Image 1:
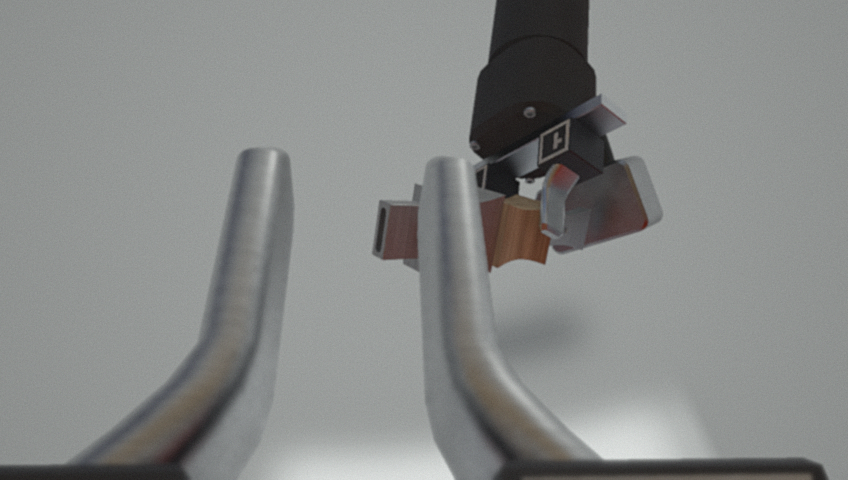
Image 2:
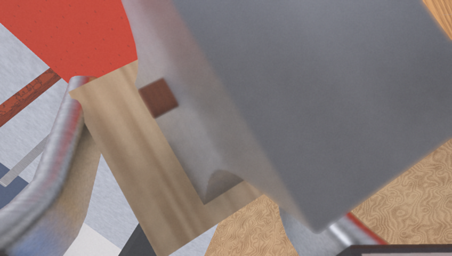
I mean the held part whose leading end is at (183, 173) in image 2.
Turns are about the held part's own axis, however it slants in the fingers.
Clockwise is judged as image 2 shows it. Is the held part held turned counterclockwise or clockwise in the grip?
counterclockwise
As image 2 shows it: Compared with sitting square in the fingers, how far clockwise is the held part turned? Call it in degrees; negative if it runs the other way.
-32
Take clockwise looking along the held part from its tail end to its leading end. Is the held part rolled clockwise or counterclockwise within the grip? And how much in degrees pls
counterclockwise, 32°
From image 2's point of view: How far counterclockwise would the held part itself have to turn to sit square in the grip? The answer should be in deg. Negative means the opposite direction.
-32
